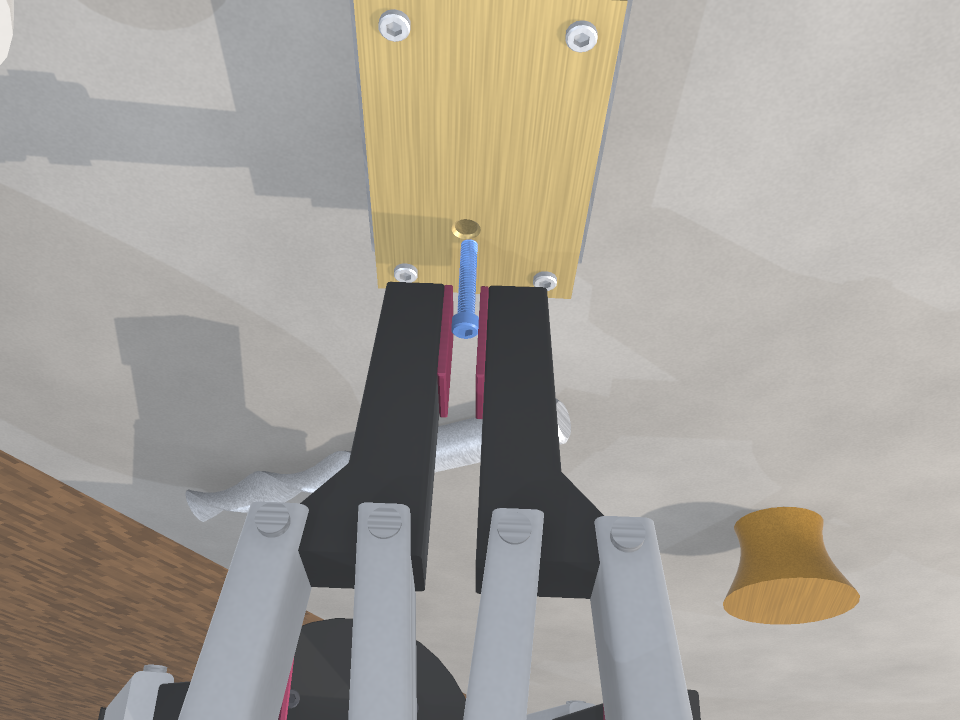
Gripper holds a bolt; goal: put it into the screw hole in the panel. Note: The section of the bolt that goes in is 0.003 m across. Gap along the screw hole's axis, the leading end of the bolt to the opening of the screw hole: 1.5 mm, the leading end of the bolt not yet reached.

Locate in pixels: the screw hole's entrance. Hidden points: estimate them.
[466, 229]
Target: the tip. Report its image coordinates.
[469, 244]
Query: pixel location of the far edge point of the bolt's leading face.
[468, 249]
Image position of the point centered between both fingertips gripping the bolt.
[466, 308]
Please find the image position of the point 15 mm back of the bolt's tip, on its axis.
[466, 314]
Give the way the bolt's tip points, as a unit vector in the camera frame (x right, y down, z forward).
[0.03, -0.85, 0.53]
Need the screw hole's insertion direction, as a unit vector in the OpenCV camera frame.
[0.04, -0.82, 0.57]
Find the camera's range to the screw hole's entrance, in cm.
16.2 cm
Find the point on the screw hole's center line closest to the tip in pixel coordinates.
[465, 235]
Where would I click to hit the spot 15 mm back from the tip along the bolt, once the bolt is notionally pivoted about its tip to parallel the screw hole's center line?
[464, 311]
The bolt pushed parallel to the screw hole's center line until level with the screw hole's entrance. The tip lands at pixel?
[469, 238]
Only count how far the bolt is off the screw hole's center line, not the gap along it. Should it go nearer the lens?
Yes
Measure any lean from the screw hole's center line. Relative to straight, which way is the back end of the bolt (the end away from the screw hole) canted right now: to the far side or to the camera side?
Far side
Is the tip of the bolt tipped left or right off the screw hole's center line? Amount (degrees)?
Left, 1°
